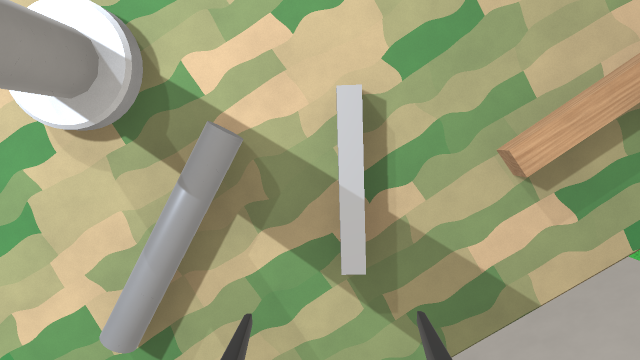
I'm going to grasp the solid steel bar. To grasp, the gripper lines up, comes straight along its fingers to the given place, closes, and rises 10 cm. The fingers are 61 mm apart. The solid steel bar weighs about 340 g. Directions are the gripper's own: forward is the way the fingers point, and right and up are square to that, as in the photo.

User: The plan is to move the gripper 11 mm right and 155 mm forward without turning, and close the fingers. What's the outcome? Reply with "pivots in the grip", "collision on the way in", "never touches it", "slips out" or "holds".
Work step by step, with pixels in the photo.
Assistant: Open fingertips: (303, 178) and (389, 176)
Their height above the table: 6 mm
Way in: clear.
The fingers overlap it by 15 mm from their tips.
Width at the pads: 16 mm
Once gripped, the pads press on it head-on.
Weight: about 340 g
Center of mass: (350, 180)
The pads can hold that.
Answer: holds

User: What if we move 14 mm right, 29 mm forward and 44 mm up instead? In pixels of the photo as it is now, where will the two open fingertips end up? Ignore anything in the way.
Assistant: (290, 179) and (444, 176)

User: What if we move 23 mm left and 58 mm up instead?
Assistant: (166, 172) and (352, 168)

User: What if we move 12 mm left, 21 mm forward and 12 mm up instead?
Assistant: (229, 261) and (379, 258)

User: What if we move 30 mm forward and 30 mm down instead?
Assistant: (268, 329) and (400, 327)

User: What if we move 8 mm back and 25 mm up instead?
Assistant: (241, 272) and (425, 269)

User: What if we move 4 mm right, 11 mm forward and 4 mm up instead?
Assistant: (266, 291) and (422, 289)

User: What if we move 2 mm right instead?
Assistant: (256, 318) and (421, 316)
